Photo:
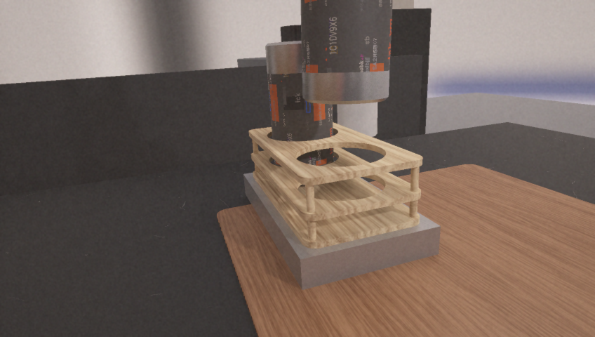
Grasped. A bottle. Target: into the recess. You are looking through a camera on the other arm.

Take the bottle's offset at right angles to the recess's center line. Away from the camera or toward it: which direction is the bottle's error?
Toward the camera.
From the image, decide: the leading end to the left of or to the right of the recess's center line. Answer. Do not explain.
right
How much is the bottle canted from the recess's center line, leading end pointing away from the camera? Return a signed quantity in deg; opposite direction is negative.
-2
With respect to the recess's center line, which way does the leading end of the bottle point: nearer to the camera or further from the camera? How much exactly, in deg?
nearer, 2°
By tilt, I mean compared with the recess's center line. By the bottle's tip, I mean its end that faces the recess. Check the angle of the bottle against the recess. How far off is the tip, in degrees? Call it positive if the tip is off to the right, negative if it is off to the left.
-2°
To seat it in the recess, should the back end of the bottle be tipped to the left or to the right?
left
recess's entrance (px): (339, 153)
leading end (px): (344, 99)
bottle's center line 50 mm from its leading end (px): (345, 14)
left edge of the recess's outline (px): (294, 154)
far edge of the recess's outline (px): (339, 142)
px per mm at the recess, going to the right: 1.5
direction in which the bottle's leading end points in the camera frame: [0.03, 0.96, 0.28]
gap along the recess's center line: 38 mm
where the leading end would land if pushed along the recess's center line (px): (345, 156)
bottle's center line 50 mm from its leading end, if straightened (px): (343, 14)
